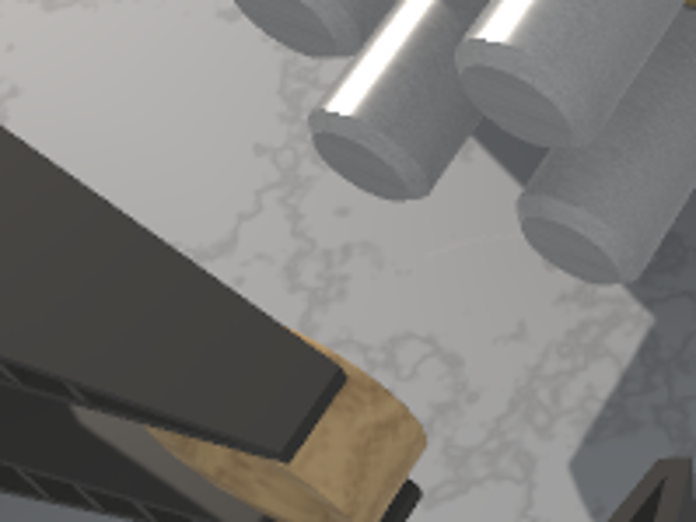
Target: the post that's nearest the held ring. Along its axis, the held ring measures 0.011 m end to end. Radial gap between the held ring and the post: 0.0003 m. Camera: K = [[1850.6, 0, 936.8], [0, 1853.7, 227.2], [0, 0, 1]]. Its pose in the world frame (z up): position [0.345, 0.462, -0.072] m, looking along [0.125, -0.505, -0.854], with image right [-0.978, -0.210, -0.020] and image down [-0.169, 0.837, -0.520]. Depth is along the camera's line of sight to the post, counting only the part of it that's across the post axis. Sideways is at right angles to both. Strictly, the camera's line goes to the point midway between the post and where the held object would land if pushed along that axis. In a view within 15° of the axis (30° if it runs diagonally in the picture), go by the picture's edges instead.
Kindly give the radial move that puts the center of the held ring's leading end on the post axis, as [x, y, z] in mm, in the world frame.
[0.0, 0.0, -0.9]
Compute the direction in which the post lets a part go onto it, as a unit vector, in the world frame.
[-0.21, -0.98, 0.00]
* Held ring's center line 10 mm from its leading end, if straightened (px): [261, 467]
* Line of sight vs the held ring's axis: 76°
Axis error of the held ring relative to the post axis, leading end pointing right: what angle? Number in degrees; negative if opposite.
0
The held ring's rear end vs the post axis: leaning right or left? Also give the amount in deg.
0°
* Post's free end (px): [516, 107]
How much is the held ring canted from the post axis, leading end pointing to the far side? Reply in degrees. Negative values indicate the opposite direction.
0
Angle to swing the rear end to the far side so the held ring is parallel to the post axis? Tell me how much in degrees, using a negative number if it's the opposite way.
0
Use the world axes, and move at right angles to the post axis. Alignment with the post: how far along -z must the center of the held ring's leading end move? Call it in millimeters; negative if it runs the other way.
1
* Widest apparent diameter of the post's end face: 128 px
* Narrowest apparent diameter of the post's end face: 51 px
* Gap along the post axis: 37 mm
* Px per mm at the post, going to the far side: 3.8
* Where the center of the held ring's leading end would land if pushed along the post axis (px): [514, 102]
